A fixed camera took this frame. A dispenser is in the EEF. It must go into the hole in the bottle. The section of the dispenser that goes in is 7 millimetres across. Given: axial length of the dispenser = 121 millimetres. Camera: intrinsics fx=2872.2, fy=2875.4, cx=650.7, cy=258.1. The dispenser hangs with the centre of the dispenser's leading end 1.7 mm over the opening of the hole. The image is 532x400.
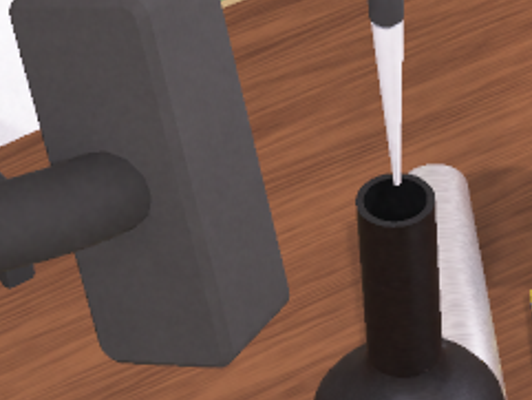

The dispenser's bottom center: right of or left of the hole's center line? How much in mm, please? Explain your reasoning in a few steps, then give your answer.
Bottom at [397, 183], hole at [395, 199]
Gap along the axis ≈ 1.7 mm
Pushed straight in, it lands at [397, 188]
Its miss has a component of 2.5 px right
Scale that way ≈ 4.41 px/mm
Offset = 2.5 / 4.41 = 0.6 mm
=> 0.6 mm right
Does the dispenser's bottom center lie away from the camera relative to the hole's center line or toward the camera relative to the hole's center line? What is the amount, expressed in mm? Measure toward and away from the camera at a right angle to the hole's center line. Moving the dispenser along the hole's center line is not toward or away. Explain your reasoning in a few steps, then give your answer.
Bottom at [397, 183], hole at [395, 199]
Gap along the axis ≈ 1.7 mm
Pushed straight in, it lands at [397, 188]
Its miss has a component of 10.6 px away from the camera
Scale that way ≈ 2.99 px/mm
Offset = 10.6 / 2.99 = 3.5 mm
=> 3.5 mm away
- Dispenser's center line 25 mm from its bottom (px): [391, 100]
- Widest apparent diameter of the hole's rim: 64 px
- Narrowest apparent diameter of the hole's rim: 43 px
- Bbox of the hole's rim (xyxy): [363, 177, 427, 221]
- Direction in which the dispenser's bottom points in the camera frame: [-0.02, 0.72, 0.70]
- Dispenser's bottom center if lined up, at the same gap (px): [395, 194]
